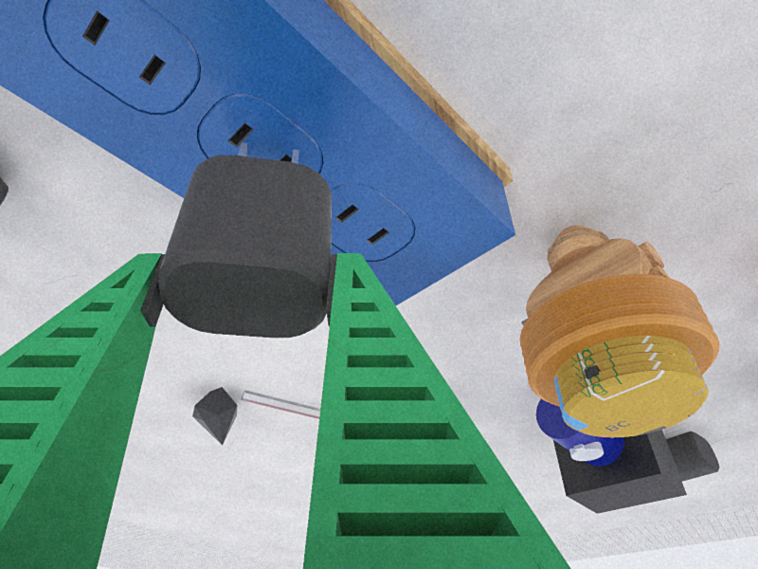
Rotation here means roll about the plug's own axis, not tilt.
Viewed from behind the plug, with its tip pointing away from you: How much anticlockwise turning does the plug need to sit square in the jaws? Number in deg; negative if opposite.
11
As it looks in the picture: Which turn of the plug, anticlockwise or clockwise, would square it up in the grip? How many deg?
anticlockwise, 11 degrees
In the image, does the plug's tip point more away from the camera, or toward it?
away
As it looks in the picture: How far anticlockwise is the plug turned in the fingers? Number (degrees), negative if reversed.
-11
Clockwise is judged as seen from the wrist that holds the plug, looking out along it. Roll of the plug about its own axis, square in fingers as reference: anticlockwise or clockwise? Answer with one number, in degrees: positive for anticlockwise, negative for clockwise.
-11
